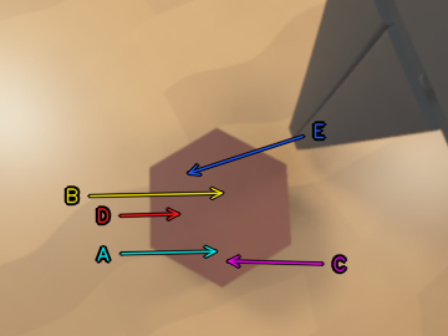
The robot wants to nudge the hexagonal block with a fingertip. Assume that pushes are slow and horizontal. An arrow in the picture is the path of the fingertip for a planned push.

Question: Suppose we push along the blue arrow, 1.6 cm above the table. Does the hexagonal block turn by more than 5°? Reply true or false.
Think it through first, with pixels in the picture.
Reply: The push goes from (303, 136) to (189, 173).
In the picture, it goes mostly left.
The center of mass is at (215, 210).
The push's line passes above the center of mass.
Pushing left, above the center of mass, turns it counterclockwise.
Answer: true
